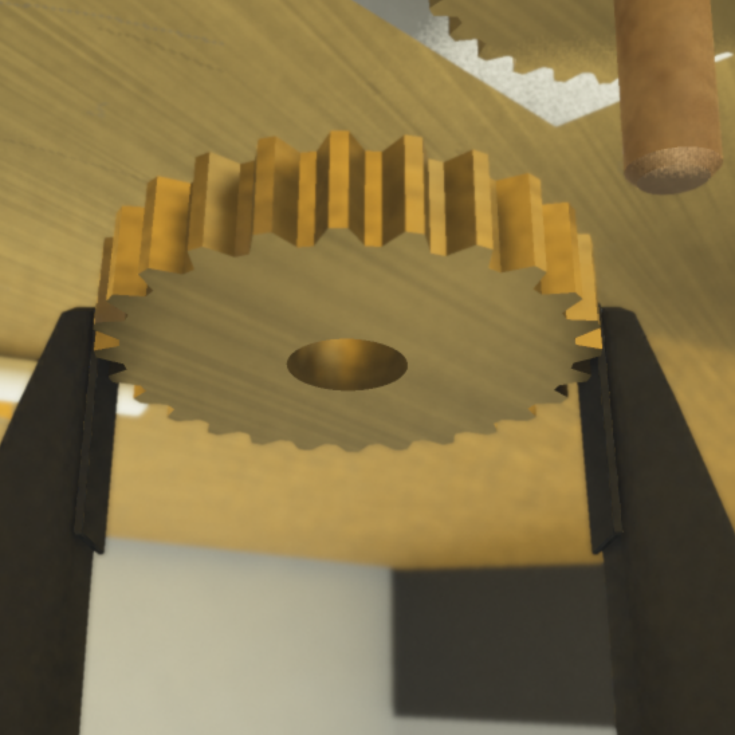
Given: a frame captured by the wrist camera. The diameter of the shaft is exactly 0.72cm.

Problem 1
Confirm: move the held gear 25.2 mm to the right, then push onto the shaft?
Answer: No. Tilt the held gear's rear end 11° away from the viewer, pivoting on its leading end. Then make that move, and slide it straight on.
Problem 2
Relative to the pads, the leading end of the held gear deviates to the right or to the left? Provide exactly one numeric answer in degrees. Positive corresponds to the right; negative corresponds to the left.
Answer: 1
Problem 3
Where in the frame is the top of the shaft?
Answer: [673, 180]
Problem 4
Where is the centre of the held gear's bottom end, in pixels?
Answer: [348, 286]
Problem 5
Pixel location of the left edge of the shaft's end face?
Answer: [637, 182]
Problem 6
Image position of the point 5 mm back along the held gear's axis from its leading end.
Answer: [347, 342]
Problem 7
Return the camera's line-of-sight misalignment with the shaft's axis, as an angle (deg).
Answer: 66°
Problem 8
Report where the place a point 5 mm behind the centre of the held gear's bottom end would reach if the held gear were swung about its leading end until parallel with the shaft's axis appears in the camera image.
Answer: [348, 347]
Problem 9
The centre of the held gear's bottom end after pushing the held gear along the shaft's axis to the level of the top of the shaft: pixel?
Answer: [348, 204]
